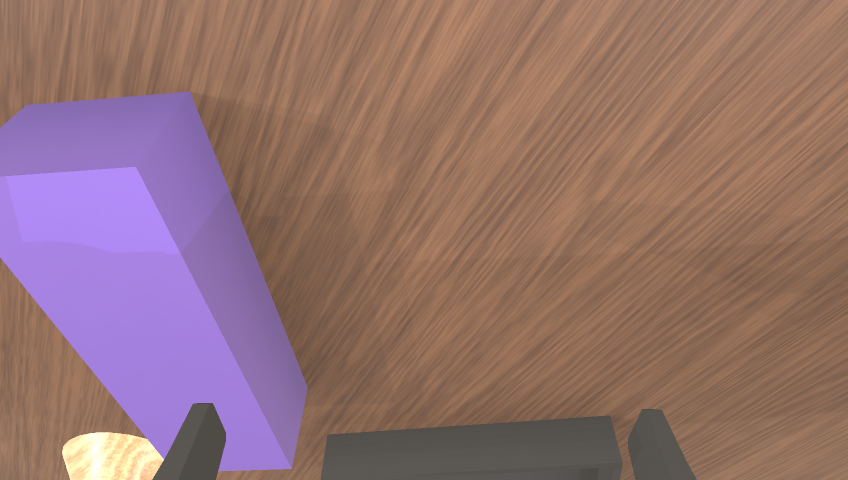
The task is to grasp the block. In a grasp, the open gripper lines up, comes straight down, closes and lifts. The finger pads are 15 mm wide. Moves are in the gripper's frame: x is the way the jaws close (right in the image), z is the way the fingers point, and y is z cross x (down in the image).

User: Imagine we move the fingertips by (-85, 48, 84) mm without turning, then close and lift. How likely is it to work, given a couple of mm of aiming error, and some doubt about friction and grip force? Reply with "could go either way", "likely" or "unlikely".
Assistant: likely
